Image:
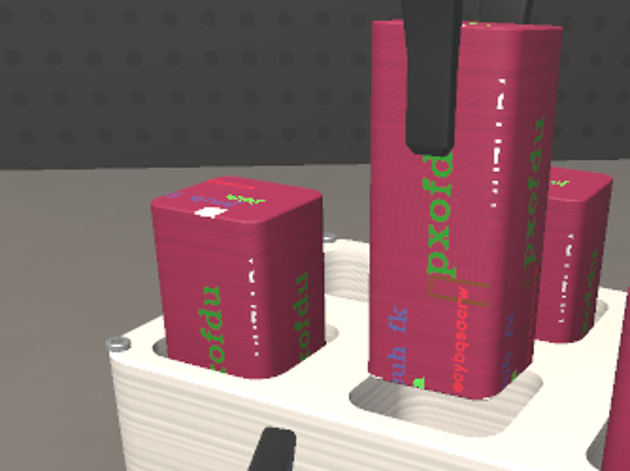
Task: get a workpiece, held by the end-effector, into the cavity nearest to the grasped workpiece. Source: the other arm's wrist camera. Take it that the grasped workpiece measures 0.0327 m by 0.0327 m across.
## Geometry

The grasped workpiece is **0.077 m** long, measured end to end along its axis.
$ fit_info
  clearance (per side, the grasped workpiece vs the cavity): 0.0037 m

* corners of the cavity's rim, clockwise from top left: (335, 402), (411, 342), (552, 375), (492, 444)

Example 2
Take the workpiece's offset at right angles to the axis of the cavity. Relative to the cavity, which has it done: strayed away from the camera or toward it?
away

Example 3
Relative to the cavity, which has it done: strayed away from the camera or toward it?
away
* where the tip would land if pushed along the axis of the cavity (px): (451, 384)

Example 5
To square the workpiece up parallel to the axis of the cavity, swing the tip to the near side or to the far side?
far side
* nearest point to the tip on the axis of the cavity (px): (448, 371)
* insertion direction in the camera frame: [-0.03, 0.87, 0.49]
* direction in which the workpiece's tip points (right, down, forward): [-0.04, 0.90, 0.42]

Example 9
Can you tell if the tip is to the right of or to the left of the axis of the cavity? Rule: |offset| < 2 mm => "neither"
neither
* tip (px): (452, 367)
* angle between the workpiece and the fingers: 0°
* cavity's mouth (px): (448, 388)
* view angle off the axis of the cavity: 63°
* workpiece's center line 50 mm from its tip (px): (463, 157)
